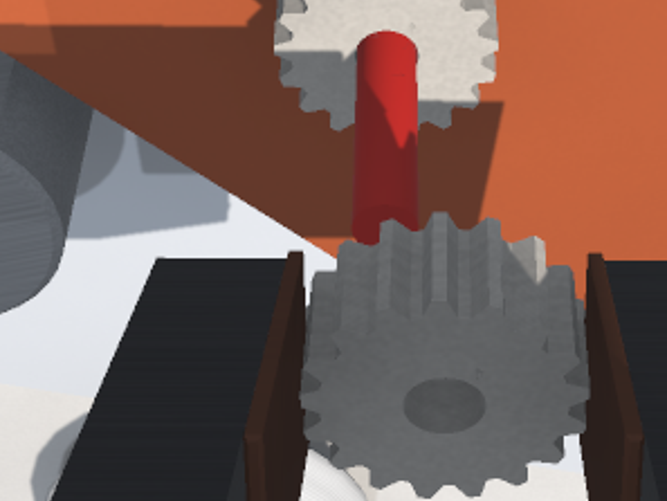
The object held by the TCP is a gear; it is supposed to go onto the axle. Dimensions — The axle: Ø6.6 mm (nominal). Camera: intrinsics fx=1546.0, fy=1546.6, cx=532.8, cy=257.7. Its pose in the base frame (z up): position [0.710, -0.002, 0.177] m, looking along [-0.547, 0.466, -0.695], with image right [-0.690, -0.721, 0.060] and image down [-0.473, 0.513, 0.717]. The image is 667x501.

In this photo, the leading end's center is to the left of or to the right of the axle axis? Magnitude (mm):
Right, 5.5 mm
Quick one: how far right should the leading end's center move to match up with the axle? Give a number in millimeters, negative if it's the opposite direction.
-5.5
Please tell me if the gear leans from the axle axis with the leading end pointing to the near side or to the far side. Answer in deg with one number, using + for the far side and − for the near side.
2.9
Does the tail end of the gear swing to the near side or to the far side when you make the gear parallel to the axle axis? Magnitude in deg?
Far side, 2.9°
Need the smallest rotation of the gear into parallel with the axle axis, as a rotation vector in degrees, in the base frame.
[-1, -3, 0]
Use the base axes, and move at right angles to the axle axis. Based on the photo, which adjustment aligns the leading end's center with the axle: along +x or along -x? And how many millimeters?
+x, 0.4 mm
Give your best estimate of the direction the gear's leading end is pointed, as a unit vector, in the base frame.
[-0.05, 0.02, -1.00]
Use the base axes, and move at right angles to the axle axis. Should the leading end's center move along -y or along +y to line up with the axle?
+y
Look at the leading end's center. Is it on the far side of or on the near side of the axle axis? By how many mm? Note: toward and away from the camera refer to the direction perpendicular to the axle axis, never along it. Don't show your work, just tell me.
Near side, 5.2 mm
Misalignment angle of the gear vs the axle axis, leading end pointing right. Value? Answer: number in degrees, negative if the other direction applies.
1.5
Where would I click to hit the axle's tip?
[385, 229]
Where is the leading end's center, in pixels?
[445, 317]
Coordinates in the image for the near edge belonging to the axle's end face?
[384, 204]
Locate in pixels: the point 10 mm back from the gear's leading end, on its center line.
[444, 400]
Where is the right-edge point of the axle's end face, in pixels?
[418, 228]
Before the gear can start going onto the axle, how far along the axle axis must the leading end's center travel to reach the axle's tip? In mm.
16.5 mm
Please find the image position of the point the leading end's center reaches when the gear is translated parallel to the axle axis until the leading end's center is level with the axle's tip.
[441, 190]
